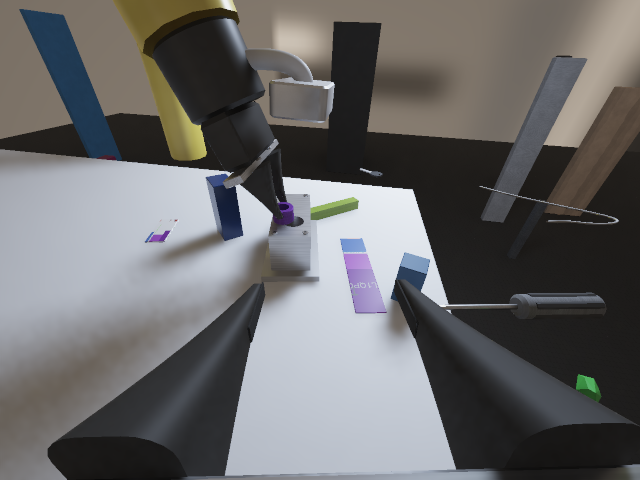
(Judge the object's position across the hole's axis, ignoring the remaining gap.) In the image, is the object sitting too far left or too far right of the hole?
Left
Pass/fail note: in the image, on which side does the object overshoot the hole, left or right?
Left
